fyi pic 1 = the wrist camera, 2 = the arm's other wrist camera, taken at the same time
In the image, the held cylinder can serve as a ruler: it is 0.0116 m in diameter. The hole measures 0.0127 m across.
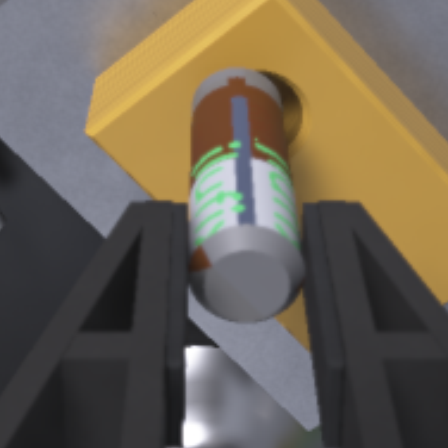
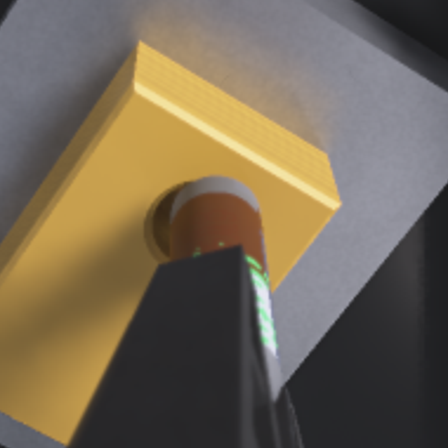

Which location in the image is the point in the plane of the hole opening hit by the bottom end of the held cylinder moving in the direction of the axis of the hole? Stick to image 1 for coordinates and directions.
[236, 100]
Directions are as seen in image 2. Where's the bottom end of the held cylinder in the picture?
[215, 209]
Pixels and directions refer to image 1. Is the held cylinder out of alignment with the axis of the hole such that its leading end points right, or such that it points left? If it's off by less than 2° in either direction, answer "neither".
neither
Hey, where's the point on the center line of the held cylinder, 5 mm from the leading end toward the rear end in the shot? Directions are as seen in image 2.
[216, 230]
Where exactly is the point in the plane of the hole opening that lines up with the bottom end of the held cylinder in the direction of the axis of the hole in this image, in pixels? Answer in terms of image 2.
[215, 208]
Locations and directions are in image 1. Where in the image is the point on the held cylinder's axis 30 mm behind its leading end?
[245, 260]
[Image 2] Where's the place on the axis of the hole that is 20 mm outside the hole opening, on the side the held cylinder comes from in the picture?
[200, 328]
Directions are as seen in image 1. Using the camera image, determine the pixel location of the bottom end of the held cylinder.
[236, 101]
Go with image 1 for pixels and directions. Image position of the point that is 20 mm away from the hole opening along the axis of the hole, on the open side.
[264, 219]
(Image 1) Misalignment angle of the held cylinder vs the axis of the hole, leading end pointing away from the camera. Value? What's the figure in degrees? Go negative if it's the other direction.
0
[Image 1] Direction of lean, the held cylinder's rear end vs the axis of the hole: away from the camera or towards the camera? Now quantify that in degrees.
0°
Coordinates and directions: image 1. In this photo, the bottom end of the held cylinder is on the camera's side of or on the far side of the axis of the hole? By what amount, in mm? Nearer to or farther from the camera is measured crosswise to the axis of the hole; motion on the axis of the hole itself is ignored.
Camera's side, 3.1 mm
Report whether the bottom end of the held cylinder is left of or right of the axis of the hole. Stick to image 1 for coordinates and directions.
Left
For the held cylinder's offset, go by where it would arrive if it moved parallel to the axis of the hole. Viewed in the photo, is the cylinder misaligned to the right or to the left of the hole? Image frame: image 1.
Left
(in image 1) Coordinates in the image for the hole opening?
[255, 120]
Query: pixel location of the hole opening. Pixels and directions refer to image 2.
[199, 230]
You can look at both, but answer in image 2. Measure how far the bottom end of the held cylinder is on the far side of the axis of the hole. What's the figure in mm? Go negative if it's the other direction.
-3.2
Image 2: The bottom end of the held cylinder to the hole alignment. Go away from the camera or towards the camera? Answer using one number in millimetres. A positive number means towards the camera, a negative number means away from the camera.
-3.2
